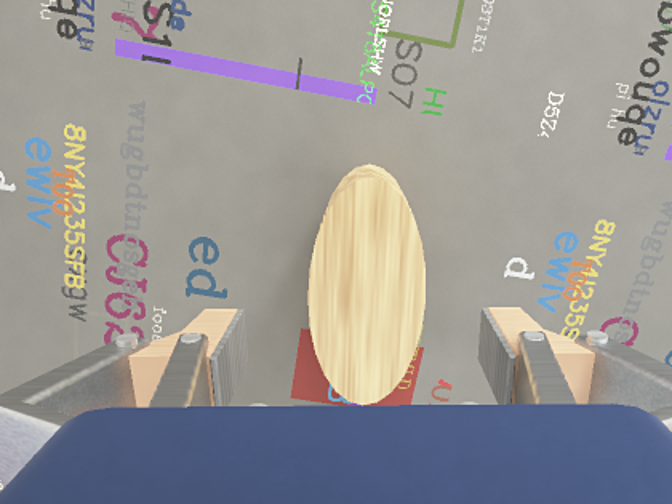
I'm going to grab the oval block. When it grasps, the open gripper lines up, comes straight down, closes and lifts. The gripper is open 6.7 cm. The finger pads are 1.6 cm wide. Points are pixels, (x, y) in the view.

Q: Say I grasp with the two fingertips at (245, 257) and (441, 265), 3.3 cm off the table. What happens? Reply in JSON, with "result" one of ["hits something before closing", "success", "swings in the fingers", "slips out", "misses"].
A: {"result": "success"}
